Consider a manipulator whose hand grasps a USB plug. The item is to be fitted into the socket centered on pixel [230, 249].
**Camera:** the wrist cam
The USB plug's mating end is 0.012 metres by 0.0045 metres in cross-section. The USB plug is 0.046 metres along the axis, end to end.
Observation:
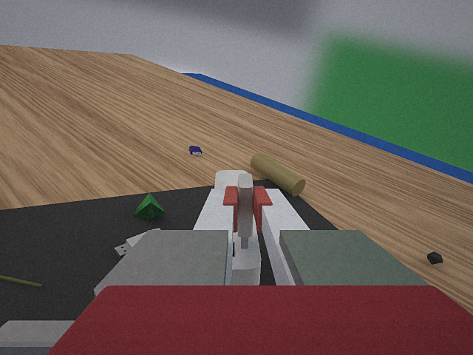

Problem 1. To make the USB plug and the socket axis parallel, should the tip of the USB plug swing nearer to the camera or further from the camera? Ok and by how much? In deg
0 deg

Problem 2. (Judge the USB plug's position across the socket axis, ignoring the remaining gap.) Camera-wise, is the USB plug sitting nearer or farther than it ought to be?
farther

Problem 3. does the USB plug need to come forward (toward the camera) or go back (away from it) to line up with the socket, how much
forward, 5.9 mm

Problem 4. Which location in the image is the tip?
[244, 242]

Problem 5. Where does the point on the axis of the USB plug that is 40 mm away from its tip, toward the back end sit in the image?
[245, 189]

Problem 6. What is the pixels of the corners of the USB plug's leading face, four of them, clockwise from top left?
[240, 236], [247, 236], [248, 249], [241, 249]

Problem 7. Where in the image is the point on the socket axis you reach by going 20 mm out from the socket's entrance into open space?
[229, 223]

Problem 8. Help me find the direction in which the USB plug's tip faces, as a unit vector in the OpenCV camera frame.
[0.00, 0.87, 0.49]

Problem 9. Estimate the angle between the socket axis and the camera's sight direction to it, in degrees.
46 deg

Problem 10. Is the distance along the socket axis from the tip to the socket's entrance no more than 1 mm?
yes

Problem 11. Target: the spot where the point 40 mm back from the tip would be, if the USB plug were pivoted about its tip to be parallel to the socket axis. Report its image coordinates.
[245, 189]

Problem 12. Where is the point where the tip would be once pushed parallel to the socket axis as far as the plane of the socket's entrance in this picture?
[244, 242]

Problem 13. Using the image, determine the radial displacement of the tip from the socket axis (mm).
10.8 mm
